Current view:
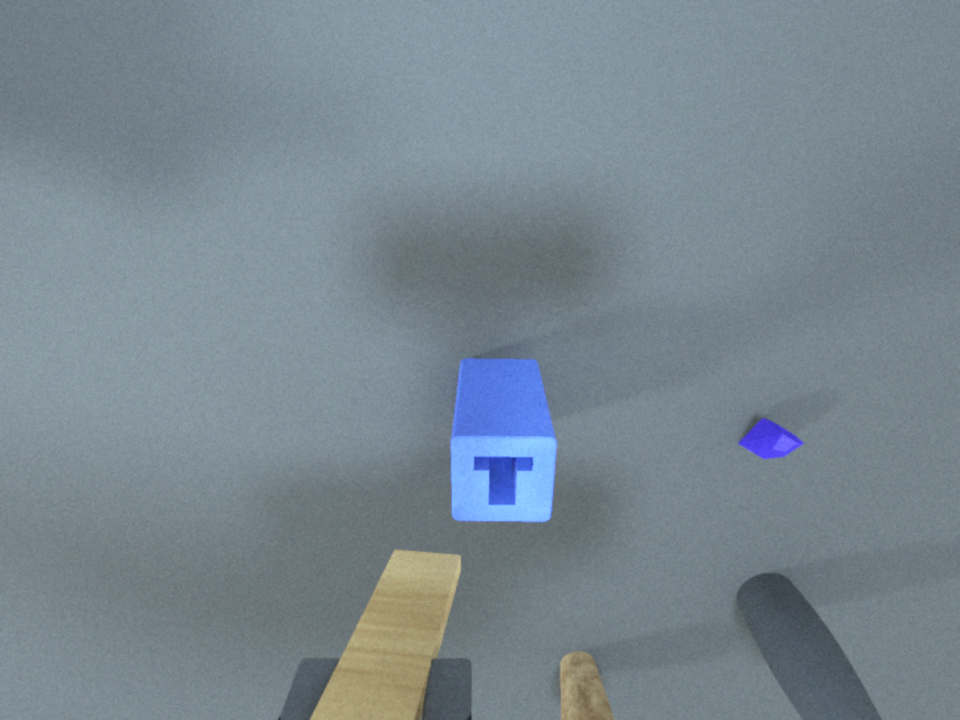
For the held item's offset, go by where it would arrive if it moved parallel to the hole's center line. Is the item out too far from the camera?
Yes
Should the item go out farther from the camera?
No
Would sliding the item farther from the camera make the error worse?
Yes
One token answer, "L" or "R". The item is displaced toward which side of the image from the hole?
L
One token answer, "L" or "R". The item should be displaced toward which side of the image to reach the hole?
R
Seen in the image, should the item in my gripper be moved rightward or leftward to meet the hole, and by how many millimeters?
Rightward, 15.5 mm
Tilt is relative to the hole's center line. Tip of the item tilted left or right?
Right
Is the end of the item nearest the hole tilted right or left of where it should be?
right
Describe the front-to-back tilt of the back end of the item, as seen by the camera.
Leaning toward the camera
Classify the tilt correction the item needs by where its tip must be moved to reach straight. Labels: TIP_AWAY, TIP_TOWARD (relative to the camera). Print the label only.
TIP_TOWARD
